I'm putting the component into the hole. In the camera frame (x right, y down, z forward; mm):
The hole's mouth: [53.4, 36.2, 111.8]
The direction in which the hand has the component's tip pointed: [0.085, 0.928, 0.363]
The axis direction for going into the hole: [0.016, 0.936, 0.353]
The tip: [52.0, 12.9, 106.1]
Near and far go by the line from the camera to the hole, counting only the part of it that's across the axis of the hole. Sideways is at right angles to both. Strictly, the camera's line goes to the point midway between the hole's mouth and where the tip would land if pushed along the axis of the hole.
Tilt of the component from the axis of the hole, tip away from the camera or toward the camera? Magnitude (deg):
3° away
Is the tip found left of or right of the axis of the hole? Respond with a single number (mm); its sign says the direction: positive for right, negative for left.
-2.3
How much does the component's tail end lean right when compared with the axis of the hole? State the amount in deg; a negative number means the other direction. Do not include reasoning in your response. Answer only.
-3
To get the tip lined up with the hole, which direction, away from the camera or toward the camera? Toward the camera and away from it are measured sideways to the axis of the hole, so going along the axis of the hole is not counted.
toward
